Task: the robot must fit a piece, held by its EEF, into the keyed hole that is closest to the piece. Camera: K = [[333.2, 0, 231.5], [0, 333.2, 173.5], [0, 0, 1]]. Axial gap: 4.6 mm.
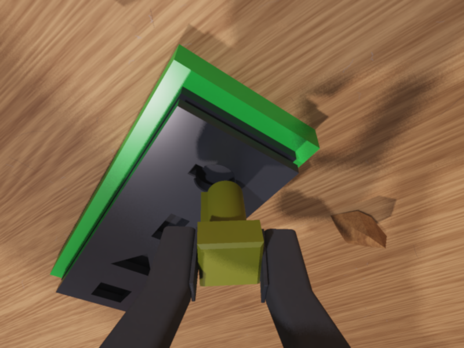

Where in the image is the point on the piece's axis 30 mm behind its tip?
[229, 260]
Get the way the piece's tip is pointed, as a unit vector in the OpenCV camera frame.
[-0.07, -0.58, 0.81]
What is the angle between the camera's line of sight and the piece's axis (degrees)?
39°
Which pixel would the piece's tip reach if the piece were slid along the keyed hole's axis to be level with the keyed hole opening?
[225, 185]
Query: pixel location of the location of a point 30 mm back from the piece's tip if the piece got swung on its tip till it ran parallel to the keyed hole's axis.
[220, 269]
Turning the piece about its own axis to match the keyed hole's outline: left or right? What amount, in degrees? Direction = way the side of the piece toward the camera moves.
right, 33°
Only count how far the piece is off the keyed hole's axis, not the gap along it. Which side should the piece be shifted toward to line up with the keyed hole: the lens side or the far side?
the lens side
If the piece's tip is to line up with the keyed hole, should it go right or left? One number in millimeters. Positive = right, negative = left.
-3.9
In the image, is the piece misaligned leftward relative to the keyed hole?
No
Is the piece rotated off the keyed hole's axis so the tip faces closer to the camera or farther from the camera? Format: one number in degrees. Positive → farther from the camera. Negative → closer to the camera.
9
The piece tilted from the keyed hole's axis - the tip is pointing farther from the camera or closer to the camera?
farther
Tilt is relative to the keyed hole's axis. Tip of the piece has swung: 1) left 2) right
1
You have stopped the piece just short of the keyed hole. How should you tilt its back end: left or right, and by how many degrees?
Left, 5°
